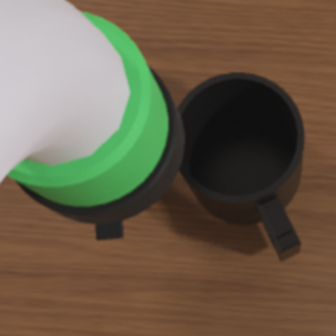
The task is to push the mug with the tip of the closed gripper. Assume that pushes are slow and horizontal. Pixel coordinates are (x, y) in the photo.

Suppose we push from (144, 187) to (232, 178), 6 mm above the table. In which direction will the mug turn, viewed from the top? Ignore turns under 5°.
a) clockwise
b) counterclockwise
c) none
c
